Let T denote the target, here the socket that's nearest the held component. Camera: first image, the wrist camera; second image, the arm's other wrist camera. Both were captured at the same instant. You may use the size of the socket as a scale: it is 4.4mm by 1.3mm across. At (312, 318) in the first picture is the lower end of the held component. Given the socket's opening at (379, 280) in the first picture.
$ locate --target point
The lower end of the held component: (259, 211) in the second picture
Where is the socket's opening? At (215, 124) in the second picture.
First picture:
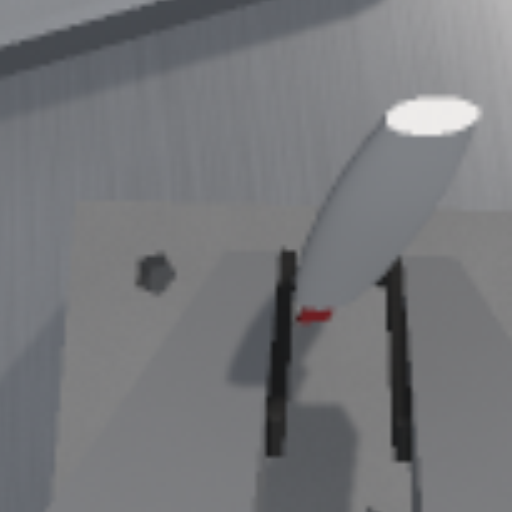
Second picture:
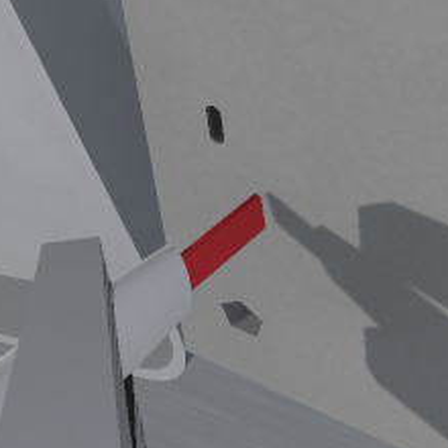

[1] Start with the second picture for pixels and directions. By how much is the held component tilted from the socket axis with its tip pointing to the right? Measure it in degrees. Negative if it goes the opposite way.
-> +10
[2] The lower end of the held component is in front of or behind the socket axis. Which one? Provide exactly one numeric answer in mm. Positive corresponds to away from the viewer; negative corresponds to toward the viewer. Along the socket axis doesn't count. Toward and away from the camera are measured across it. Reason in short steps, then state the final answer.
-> Tip at (259, 211), socket at (215, 124)
Gap along the axis ≈ 1.5 mm
Pushed straight in, it lands at (266, 201)
Its miss has a component of 27.8 px away from the viewer
Scale that way ≈ 6.0 px/mm
Offset = 27.8 / 6.0 = 4.6 mm
=> +4.6
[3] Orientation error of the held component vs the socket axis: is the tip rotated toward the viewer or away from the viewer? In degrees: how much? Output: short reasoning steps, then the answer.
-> Tip at (259, 211)
10 mm back along its center line: (196, 263)
If it were straight, that would be at (209, 278)
The difference has a component of 2.7 px toward the viewer
At about 5.6 px/mm, that's 2.7 / 5.6 = 0.5 mm
Its rear end leans asin(0.5 / 10) = 3° that way, so its tip points away from the viewer
=> 3° away
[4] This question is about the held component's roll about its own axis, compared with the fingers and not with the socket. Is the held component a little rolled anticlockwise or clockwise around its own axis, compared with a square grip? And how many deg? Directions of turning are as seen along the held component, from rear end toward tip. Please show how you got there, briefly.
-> Across its tip, its midline runs from (256, 193) to (262, 228)
Square in the fingers, that would run from (259, 194) to (259, 227)
So it's rolled about 9° anticlockwise
=> 9° anticlockwise
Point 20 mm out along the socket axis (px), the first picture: (384, 263)
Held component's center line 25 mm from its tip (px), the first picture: (340, 272)
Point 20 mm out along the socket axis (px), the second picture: (101, 259)
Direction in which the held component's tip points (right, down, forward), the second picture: [0.70, -0.37, 0.61]
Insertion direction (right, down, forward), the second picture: [0.58, -0.52, 0.63]
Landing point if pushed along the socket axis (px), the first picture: (313, 319)
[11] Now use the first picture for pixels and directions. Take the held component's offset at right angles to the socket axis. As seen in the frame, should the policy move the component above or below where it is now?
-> Above
